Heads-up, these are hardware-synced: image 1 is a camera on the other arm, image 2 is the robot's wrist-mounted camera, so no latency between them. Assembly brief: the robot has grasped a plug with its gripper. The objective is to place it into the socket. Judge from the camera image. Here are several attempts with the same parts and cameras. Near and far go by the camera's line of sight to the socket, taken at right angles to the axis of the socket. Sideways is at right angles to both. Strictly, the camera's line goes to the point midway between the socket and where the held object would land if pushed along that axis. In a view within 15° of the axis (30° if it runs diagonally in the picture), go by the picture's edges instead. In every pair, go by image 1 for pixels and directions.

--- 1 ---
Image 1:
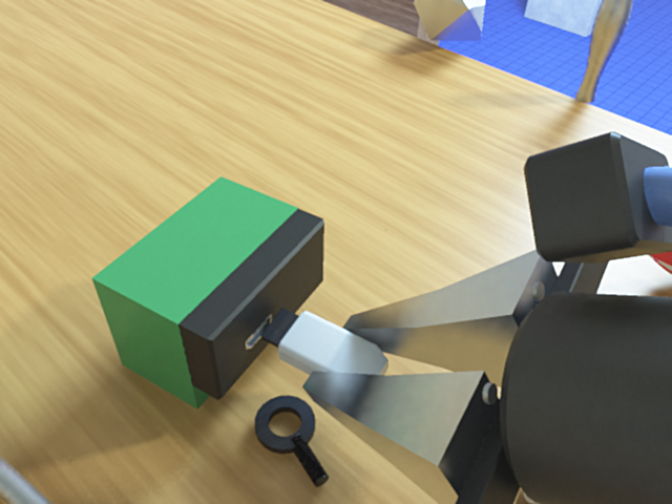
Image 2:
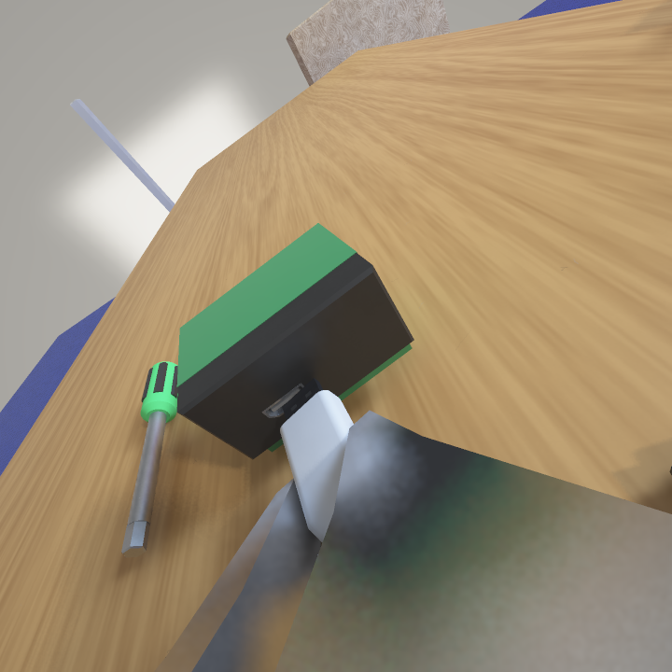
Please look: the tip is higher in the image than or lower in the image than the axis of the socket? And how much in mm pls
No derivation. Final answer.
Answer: 5.0 mm higher

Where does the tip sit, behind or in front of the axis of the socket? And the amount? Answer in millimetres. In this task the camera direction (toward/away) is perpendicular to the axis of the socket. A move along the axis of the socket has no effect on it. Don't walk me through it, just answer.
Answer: 2.9 mm behind

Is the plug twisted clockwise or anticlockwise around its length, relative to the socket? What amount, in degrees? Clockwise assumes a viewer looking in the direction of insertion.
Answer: 8.3° anticlockwise

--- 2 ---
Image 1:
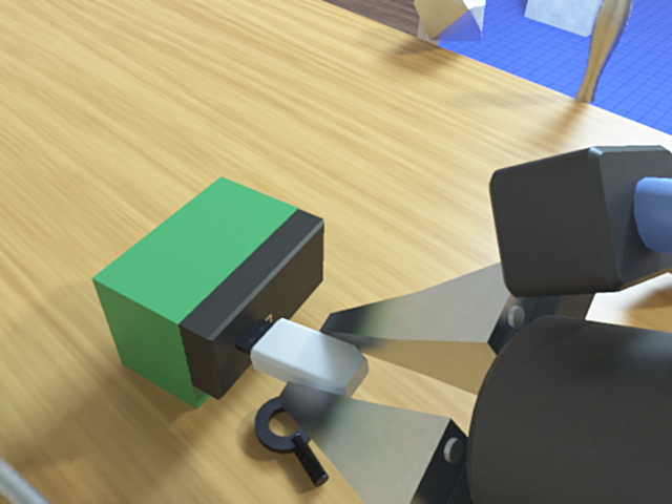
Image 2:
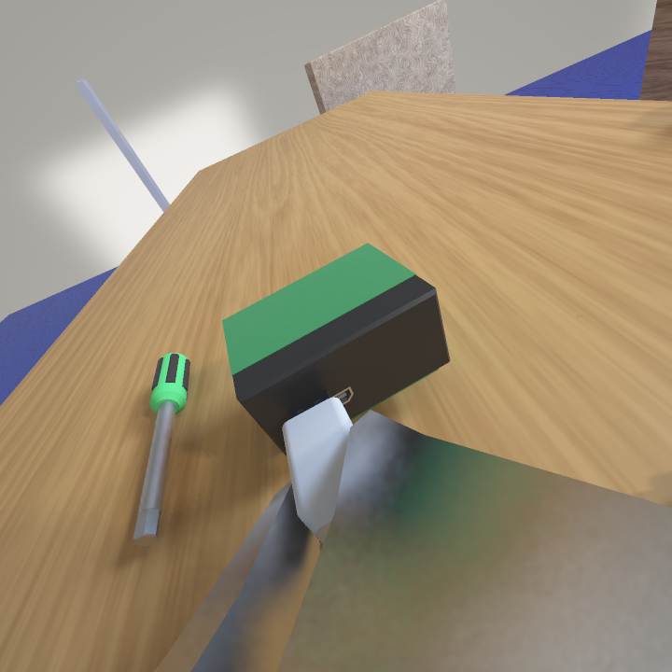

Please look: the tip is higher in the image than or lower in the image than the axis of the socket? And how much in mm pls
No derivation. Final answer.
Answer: 2.3 mm lower

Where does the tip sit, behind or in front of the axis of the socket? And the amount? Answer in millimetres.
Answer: 8.8 mm in front

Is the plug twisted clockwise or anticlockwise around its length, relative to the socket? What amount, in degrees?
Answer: 0.1° clockwise

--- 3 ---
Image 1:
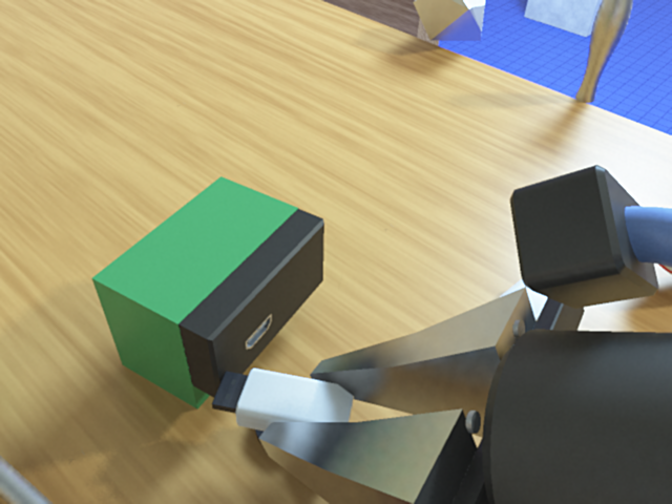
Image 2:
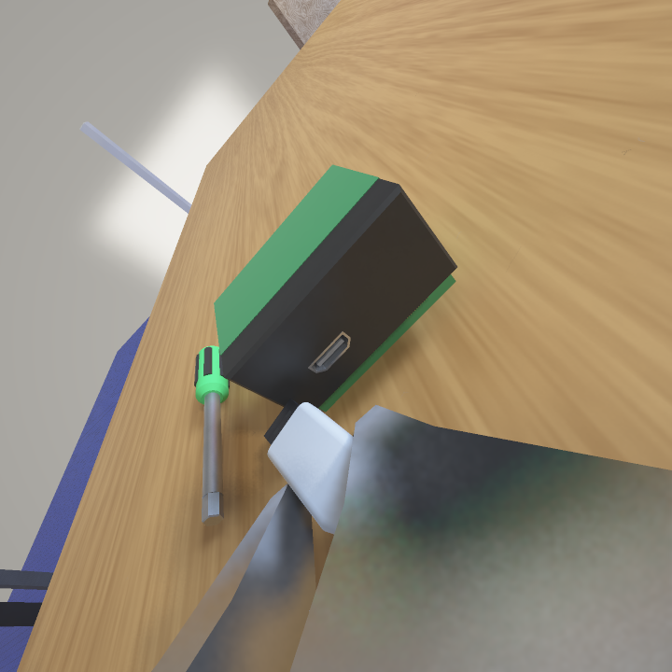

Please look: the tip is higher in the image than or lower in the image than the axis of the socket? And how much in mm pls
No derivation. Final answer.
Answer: 24.0 mm lower

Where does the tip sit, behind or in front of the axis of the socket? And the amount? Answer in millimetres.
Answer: 11.2 mm in front

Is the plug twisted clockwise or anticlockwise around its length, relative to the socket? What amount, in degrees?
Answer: 3.9° clockwise

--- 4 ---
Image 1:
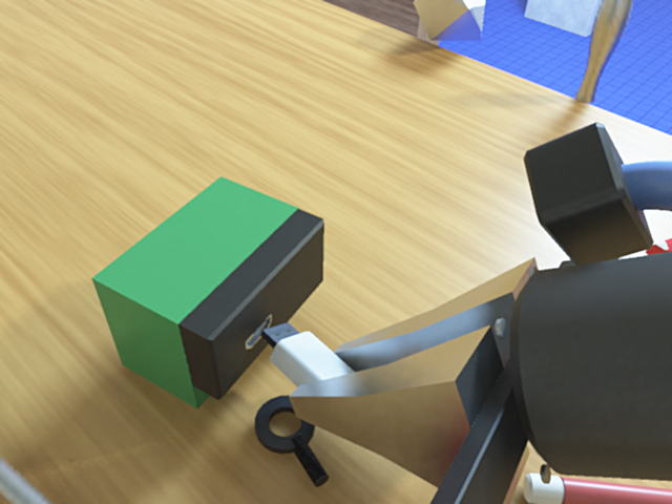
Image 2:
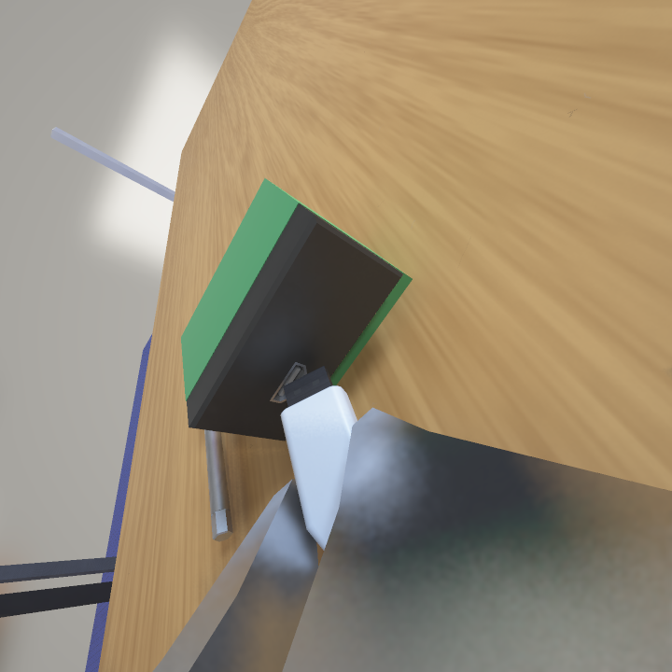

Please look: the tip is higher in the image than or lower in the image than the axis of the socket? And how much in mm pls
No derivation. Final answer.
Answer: 3.2 mm higher

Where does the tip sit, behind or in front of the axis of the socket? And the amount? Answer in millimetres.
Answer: 4.2 mm behind

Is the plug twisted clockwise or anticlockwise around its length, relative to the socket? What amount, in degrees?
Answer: 26.8° clockwise
